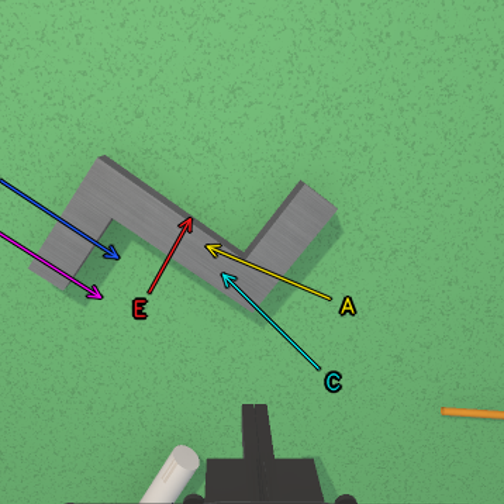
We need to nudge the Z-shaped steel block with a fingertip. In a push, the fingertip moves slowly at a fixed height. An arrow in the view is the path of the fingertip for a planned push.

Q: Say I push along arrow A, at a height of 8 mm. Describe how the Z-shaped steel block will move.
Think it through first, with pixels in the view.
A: The push goes from (330, 298) to (207, 246).
In the view, it goes mostly left.
The center of mass is at (180, 235).
The push's line passes through the center of mass.
Pushing left, through the center of mass, slides it with almost no turn.
Answer: It slides along with almost no turn.
